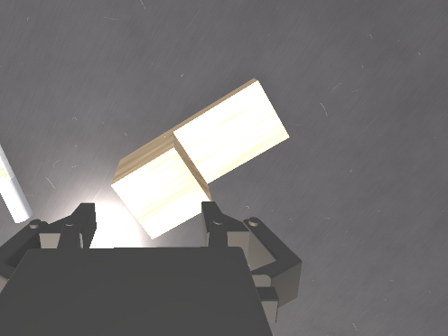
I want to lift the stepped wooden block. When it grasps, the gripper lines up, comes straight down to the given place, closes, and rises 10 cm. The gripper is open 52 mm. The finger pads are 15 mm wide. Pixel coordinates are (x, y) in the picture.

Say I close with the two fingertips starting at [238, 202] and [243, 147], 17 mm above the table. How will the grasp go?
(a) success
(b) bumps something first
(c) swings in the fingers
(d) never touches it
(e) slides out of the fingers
d
